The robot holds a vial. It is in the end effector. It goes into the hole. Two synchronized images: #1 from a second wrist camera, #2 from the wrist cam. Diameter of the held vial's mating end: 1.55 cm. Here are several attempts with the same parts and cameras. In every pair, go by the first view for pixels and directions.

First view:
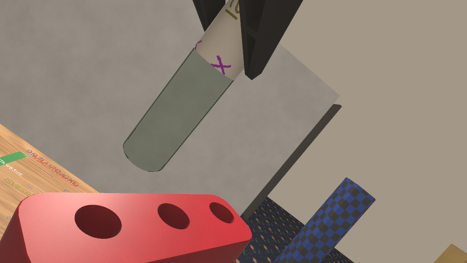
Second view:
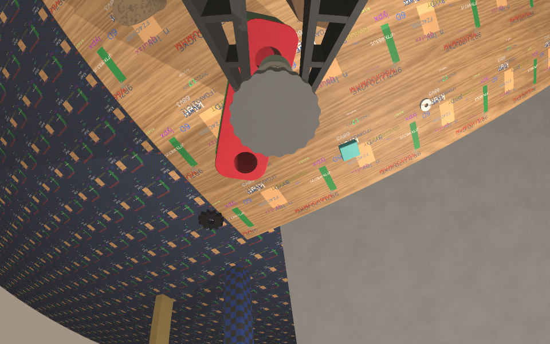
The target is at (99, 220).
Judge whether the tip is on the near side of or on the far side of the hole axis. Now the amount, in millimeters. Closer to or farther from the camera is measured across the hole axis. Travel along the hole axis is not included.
Far side, 2.5 mm
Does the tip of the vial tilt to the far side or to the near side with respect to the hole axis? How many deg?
Far side, 4°
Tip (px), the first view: (142, 157)

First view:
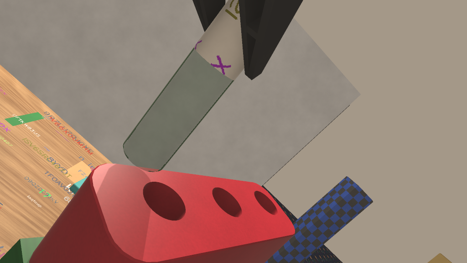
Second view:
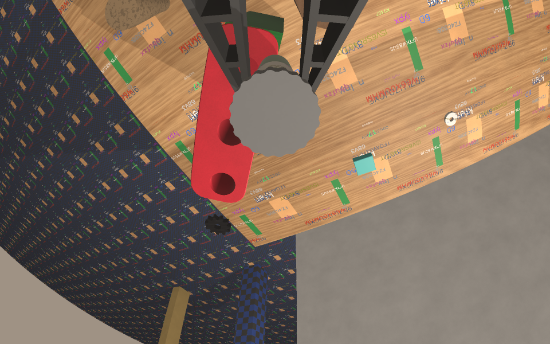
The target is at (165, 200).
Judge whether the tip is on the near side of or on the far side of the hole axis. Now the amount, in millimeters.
Far side, 6.7 mm
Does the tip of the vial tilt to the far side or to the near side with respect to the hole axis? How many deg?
0°
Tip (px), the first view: (142, 157)

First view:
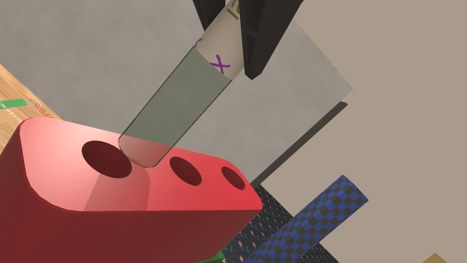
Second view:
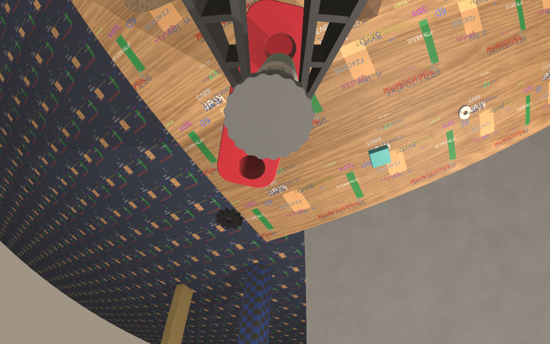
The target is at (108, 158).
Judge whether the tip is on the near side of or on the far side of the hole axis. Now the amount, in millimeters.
Far side, 7.8 mm
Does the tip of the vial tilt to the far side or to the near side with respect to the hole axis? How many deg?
0°
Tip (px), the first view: (137, 152)

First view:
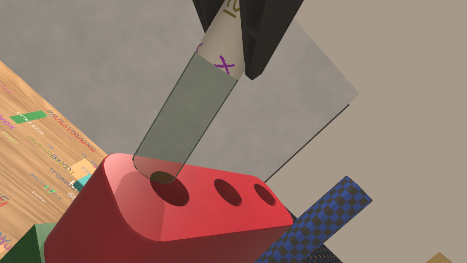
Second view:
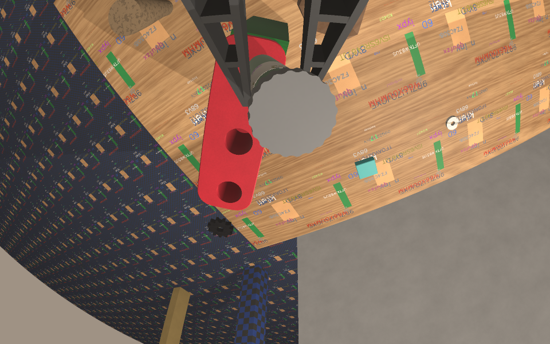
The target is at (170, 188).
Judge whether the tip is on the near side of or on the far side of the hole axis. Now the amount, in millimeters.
Near side, 3.3 mm
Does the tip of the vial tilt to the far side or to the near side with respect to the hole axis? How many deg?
Near side, 3°
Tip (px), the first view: (153, 169)

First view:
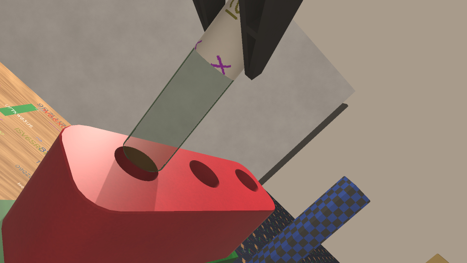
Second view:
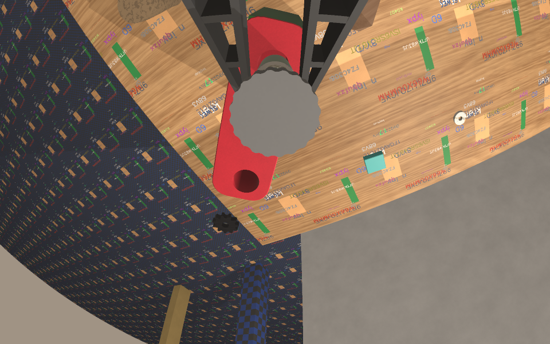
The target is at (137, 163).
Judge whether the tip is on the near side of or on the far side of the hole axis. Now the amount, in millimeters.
Far side, 2.2 mm
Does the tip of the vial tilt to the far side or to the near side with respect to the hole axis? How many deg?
0°
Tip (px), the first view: (142, 157)
